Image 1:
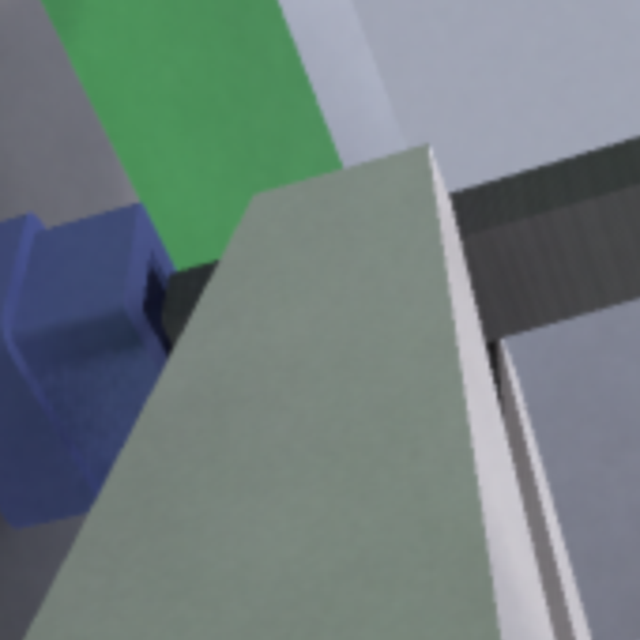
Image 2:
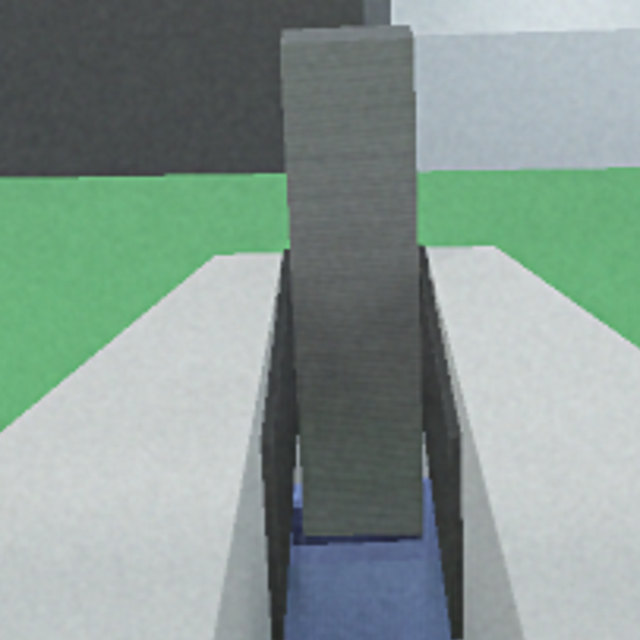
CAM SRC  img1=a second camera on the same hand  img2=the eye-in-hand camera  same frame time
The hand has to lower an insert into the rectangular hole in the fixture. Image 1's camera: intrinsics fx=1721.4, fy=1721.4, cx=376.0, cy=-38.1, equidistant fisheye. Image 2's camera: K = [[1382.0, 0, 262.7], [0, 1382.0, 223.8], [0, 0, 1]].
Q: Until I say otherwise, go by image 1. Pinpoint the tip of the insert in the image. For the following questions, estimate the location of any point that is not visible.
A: (189, 345)

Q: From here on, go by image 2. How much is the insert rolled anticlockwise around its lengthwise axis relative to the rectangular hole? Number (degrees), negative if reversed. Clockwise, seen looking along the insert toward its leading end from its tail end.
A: -3

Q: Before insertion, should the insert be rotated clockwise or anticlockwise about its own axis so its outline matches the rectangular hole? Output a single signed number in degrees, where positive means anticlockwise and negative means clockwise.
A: 3

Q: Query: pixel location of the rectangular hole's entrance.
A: (352, 519)

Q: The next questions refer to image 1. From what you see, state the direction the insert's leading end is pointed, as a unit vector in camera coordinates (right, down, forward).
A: [-0.95, 0.30, 0.13]

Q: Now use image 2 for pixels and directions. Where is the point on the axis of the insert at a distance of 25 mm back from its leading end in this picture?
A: (355, 293)

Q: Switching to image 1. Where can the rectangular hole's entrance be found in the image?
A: (175, 332)

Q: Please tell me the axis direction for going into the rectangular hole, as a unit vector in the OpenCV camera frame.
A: [-0.95, 0.30, 0.13]

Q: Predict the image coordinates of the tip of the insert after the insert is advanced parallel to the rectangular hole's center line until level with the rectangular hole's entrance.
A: (178, 348)

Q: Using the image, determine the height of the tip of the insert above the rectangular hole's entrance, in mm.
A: 1.1

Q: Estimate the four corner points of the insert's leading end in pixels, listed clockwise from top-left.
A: (168, 273), (215, 367), (209, 417), (160, 321)

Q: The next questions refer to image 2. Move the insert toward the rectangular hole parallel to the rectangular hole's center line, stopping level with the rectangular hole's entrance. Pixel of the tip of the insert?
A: (363, 525)

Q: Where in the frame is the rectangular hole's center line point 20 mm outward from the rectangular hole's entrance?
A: (346, 345)

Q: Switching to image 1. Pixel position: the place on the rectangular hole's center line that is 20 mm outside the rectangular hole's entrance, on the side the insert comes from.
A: (367, 279)

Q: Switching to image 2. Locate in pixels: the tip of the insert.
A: (363, 515)

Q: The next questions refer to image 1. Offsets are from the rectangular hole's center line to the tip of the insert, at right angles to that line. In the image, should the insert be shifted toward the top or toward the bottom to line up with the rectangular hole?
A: Toward the top

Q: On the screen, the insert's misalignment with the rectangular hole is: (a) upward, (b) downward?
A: (b) downward
